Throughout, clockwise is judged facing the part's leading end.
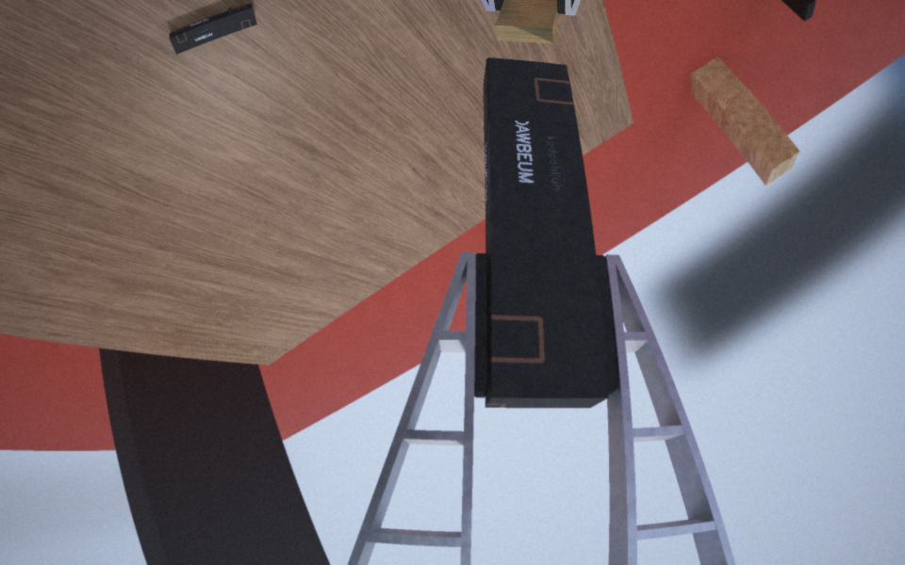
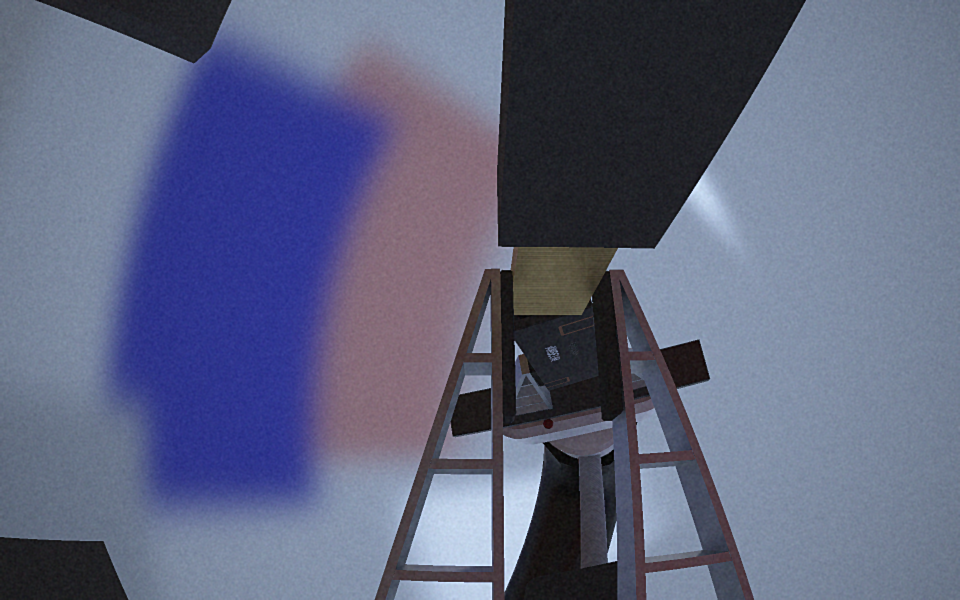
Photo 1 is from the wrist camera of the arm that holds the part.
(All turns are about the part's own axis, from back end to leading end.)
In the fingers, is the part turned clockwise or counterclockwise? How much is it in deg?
4° counterclockwise
